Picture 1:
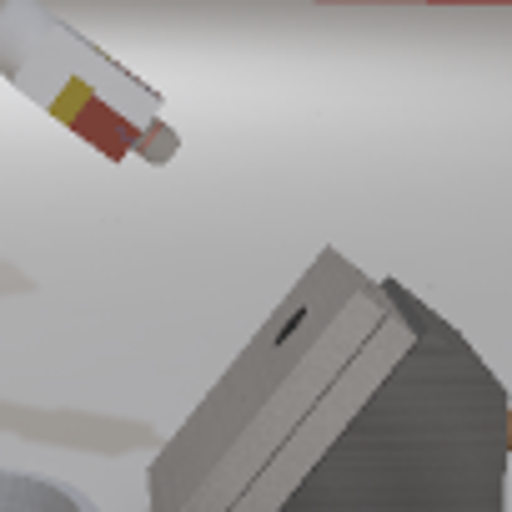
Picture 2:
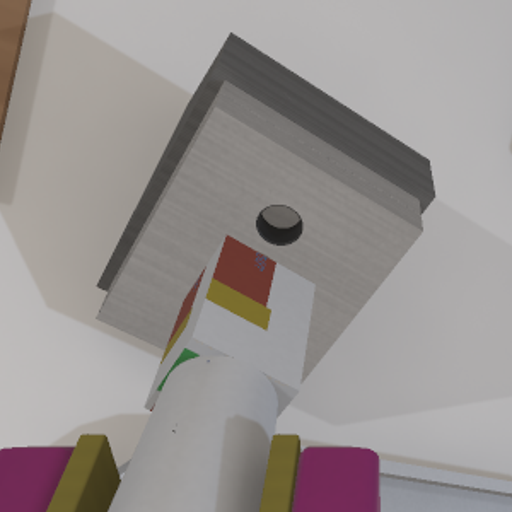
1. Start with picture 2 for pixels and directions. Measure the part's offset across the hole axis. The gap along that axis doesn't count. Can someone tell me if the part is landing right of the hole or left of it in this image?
It's landing left of it.

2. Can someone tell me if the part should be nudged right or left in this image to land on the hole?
It should be nudged right.

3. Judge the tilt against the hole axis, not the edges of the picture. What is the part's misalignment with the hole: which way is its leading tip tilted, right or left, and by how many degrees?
Right, 2 degrees

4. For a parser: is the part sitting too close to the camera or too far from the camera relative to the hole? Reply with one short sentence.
It is too close to the camera.

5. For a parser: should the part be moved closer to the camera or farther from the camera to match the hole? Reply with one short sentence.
It should be moved farther from the camera.

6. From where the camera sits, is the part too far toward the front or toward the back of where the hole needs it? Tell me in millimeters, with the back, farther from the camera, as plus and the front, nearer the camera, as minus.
-10 mm
